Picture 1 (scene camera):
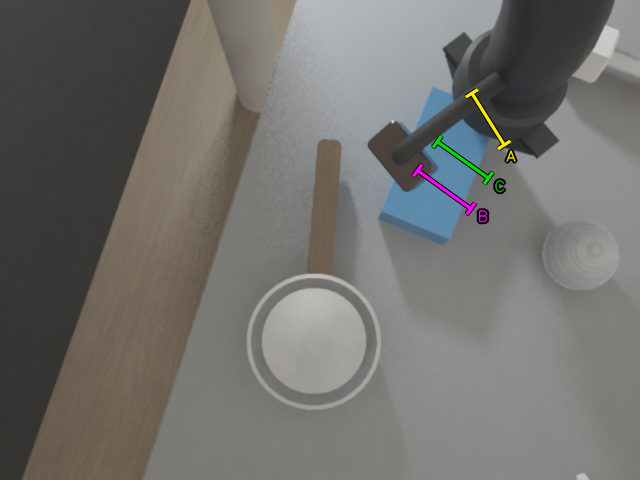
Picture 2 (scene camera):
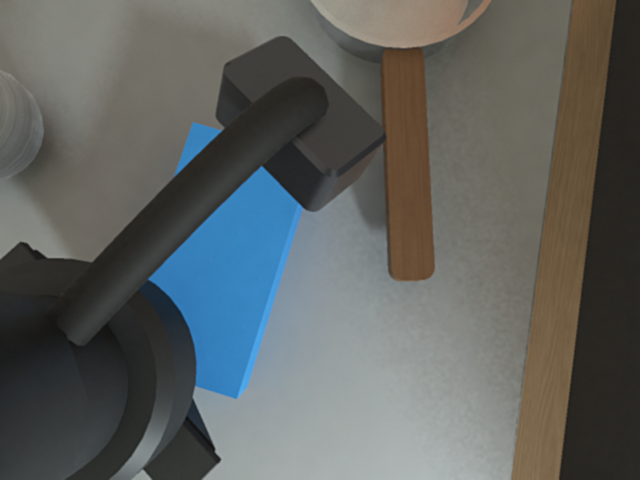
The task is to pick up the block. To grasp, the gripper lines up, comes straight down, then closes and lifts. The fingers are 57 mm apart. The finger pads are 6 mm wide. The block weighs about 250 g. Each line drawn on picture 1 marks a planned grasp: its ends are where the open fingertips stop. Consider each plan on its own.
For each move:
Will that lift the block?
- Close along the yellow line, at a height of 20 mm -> No.
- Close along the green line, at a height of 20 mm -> No.
